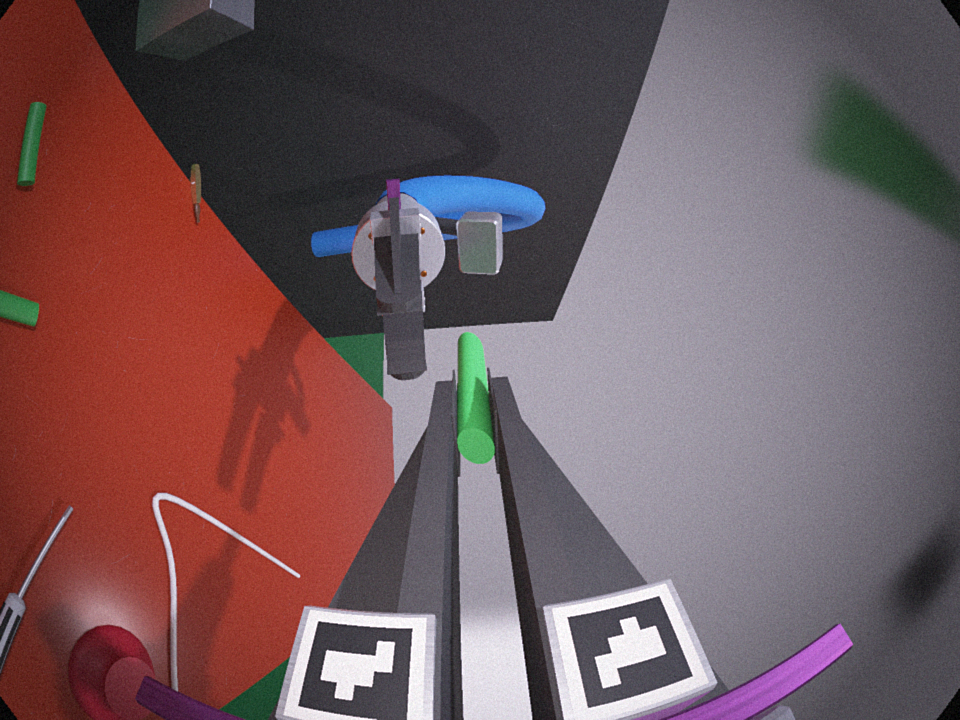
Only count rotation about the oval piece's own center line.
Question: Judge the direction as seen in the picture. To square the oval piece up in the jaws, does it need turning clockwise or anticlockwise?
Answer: Clockwise
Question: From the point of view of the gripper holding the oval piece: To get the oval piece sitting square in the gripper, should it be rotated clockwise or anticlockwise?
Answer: Clockwise
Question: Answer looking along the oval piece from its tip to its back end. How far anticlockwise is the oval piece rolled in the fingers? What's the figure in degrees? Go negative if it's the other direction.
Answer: -15
